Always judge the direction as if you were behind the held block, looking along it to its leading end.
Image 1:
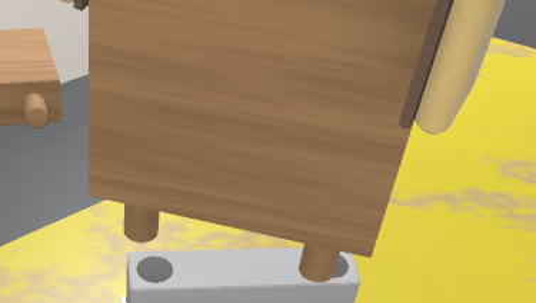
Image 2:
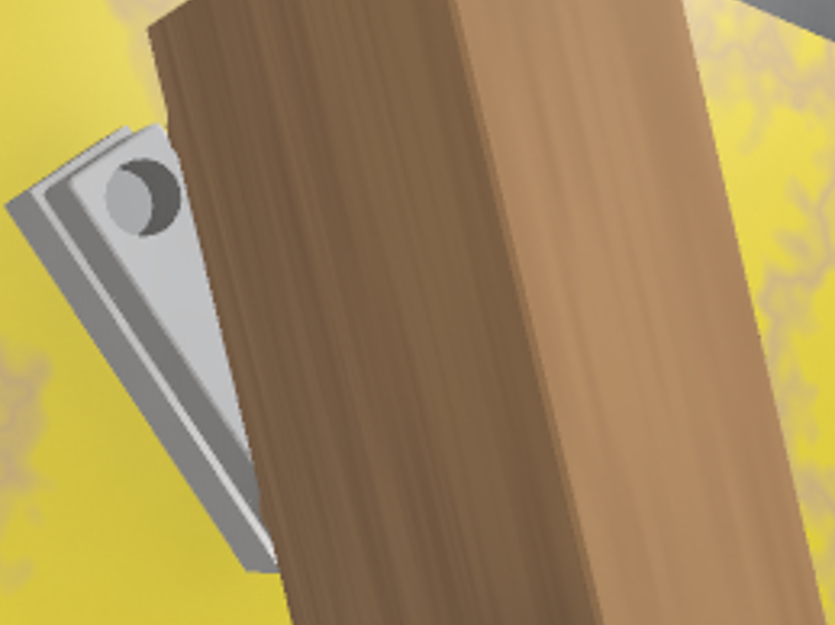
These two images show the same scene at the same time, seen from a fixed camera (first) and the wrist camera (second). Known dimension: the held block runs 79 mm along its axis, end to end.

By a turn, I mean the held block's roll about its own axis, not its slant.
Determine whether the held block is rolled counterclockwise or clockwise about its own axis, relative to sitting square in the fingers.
Counterclockwise

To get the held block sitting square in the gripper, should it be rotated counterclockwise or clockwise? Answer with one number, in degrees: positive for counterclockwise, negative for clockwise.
-14
